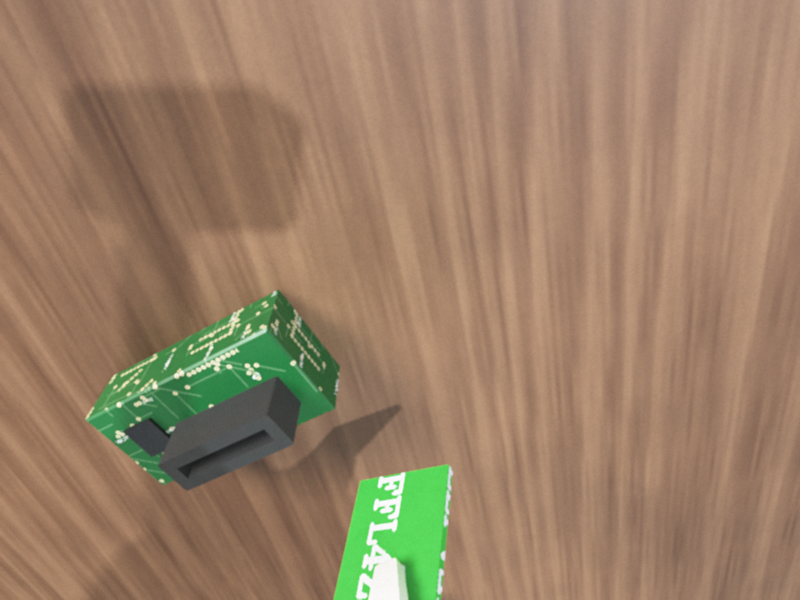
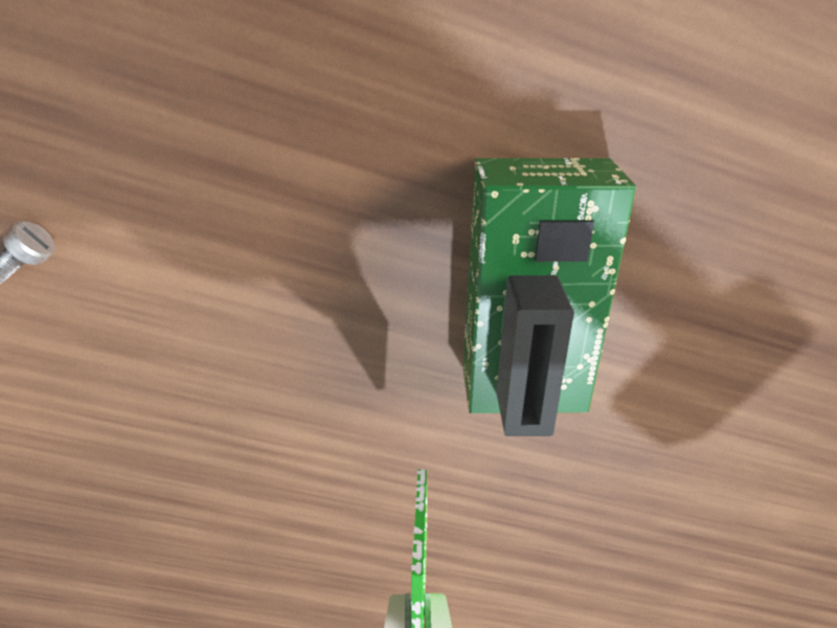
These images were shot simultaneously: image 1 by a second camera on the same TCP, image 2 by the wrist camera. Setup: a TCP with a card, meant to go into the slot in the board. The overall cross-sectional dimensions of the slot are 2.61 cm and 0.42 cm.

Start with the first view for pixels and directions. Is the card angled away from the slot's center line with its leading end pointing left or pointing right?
Right
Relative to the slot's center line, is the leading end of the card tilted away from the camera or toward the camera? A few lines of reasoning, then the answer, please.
If it were straight, the card would be seen about 49° from end-on
It's seen about 59° from end-on
Its tail end leans 59 - 49 = 10° away from the camera, so its leading end points toward the camera
So: Toward
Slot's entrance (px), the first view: [225, 454]
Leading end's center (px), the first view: [405, 474]
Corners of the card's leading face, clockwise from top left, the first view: [360, 480], [448, 463], [452, 468], [365, 484]
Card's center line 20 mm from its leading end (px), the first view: [391, 558]
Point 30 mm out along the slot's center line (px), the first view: [187, 573]
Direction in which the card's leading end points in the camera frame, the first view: [0.15, -0.65, 0.74]
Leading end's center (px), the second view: [421, 513]
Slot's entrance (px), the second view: [537, 377]
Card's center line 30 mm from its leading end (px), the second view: [417, 620]
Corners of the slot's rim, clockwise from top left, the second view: [533, 324], [555, 324], [539, 425], [520, 425]
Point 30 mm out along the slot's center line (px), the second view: [571, 492]
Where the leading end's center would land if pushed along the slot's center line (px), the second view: [421, 498]
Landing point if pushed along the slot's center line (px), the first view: [404, 460]
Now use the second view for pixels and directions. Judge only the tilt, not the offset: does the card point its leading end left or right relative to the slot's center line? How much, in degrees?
Right, 1°
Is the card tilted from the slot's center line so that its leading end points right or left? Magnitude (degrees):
Right, 1°
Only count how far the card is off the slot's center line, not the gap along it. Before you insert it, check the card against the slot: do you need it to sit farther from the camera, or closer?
Closer
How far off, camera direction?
31.9 mm too far from the camera.
